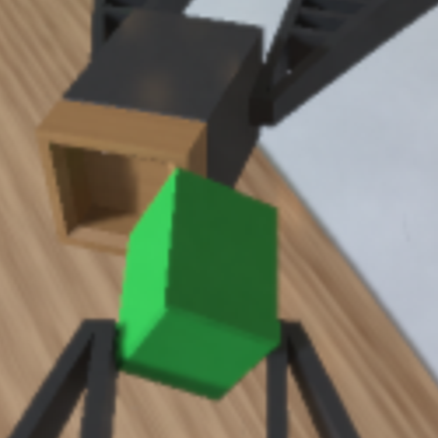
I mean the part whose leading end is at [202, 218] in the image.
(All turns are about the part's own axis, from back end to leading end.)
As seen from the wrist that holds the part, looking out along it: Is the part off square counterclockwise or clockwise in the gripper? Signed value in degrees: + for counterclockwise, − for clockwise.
-30
